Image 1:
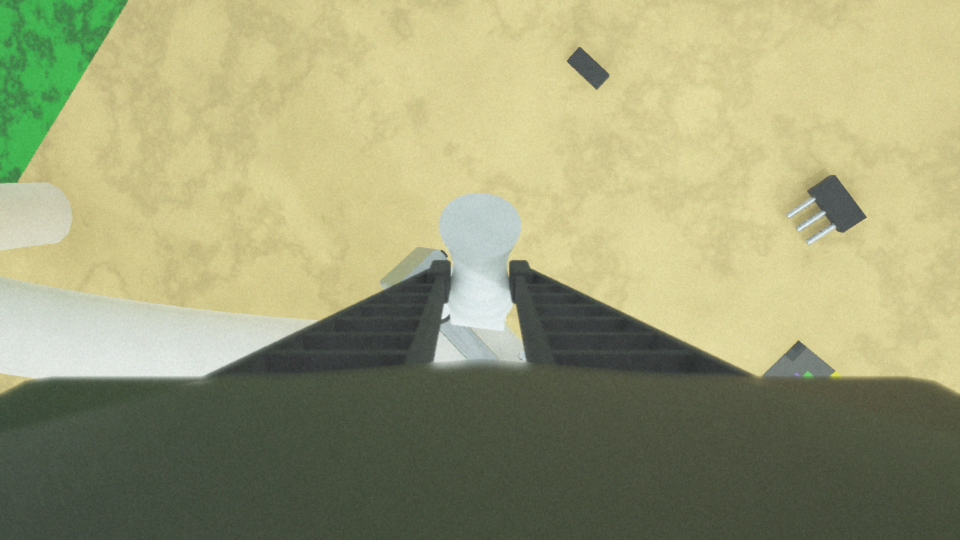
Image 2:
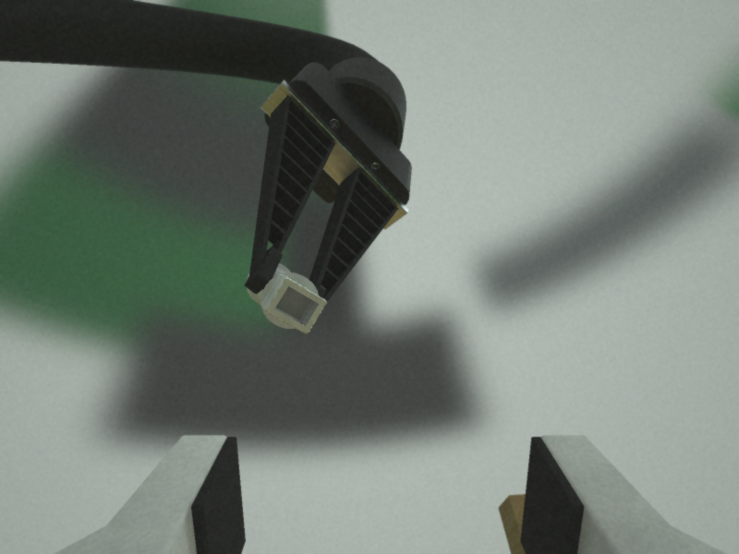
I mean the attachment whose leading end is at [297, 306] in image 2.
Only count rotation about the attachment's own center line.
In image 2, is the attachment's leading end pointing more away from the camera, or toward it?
toward
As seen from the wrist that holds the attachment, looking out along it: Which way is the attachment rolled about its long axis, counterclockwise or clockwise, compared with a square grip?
clockwise
